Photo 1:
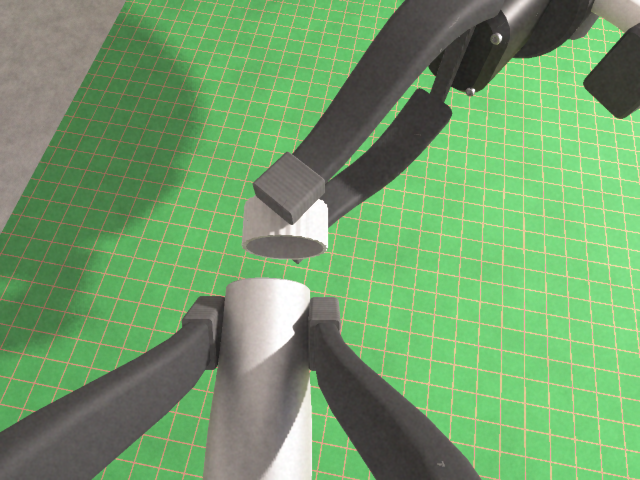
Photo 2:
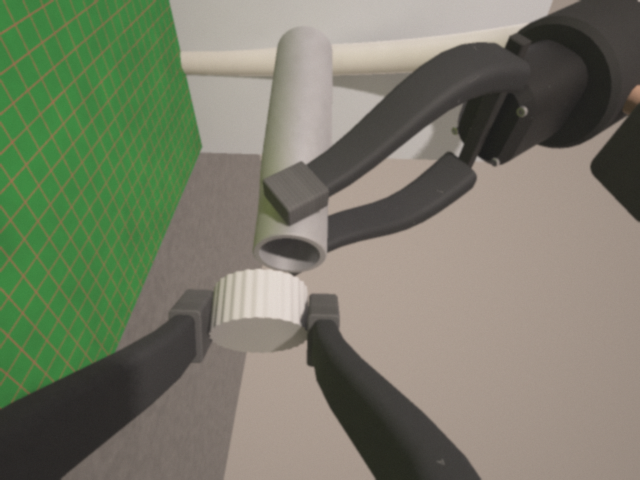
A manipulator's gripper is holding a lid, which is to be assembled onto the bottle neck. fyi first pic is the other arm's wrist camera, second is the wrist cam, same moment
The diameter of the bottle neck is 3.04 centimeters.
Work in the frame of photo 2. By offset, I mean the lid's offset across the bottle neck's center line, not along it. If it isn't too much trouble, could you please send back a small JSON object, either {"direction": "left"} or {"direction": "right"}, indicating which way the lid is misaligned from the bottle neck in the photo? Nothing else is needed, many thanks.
{"direction": "left"}
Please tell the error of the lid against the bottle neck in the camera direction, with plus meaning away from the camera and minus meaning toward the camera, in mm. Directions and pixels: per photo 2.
-4 mm
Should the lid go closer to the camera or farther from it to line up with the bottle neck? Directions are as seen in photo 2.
Farther
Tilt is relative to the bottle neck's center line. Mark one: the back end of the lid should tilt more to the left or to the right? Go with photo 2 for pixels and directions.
left
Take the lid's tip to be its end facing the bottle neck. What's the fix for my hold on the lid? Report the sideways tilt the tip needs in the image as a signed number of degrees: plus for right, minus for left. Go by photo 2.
4°
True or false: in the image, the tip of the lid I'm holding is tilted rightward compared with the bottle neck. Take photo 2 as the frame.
False
